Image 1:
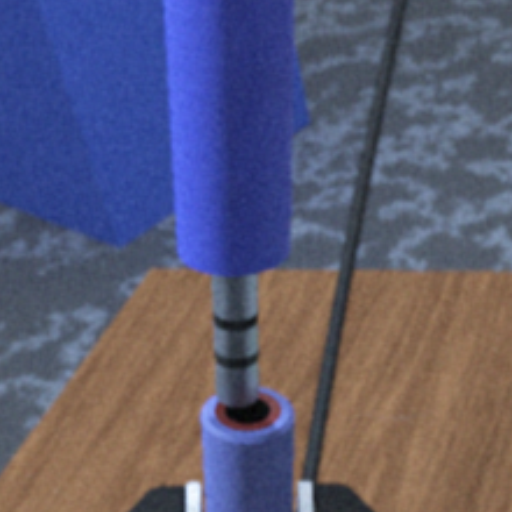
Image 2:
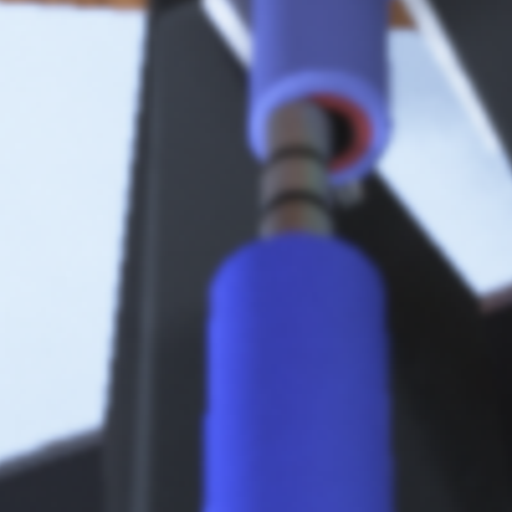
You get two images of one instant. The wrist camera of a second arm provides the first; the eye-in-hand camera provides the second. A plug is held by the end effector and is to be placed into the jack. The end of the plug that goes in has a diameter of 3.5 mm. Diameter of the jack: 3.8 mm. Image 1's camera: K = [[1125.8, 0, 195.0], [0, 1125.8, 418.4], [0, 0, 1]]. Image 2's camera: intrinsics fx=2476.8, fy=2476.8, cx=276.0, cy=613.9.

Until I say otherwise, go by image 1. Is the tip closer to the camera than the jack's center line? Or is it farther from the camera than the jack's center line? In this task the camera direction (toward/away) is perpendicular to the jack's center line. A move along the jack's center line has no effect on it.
farther

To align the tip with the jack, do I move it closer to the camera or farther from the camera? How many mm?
1.4 mm closer

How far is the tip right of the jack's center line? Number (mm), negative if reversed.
-0.8
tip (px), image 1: [237, 398]
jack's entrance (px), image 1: [247, 410]
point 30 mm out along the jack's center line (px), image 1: [241, 40]
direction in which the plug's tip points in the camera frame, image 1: [0.04, 0.79, 0.61]
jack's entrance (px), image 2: [321, 134]
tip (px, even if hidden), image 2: [296, 121]
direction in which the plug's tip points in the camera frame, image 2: [0.00, -0.75, 0.66]
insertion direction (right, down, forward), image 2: [0.00, -0.75, 0.66]
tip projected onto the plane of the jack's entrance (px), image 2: [296, 119]
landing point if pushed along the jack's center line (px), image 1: [237, 400]
